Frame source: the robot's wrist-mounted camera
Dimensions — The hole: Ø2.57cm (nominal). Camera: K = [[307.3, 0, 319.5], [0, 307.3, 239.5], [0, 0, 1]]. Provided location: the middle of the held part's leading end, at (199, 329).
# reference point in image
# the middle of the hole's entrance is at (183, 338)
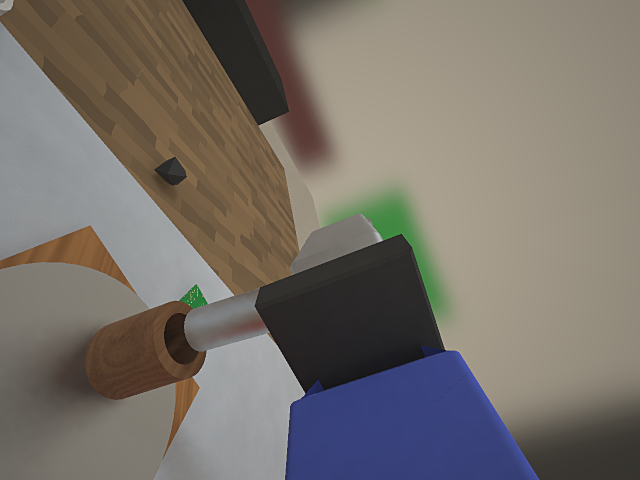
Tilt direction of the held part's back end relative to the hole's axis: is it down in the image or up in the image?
down
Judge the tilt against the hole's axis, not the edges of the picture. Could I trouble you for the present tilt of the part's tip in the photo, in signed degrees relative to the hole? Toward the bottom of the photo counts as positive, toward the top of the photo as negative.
-2°
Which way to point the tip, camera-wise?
Toward the camera.
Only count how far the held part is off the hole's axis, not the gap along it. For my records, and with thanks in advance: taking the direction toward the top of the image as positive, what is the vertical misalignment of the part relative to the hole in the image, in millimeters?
+1.4 mm
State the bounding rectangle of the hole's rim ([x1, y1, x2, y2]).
[164, 312, 199, 364]
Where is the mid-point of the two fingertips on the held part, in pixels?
(358, 270)
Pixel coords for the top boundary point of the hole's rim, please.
(176, 313)
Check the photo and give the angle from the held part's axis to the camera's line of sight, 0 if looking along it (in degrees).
52
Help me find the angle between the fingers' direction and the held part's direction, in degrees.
83
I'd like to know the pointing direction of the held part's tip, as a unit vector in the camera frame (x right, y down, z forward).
[-0.92, 0.32, 0.23]
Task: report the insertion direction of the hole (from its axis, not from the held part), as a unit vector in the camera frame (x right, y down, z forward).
[-0.92, 0.34, 0.16]
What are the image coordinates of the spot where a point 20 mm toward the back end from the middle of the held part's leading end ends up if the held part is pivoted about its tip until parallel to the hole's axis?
(235, 317)
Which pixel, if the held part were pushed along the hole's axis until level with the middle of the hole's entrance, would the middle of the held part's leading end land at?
(183, 334)
